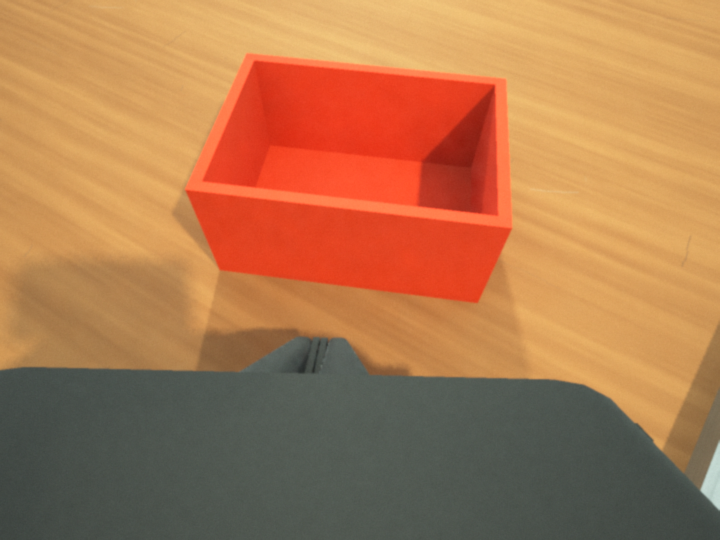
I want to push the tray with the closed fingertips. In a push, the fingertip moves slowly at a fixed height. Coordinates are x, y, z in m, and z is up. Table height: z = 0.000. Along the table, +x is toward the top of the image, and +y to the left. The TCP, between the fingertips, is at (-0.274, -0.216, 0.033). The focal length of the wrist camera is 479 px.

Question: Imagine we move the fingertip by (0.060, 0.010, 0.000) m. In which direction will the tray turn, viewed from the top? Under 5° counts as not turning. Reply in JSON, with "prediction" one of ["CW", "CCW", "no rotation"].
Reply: {"prediction": "CW"}
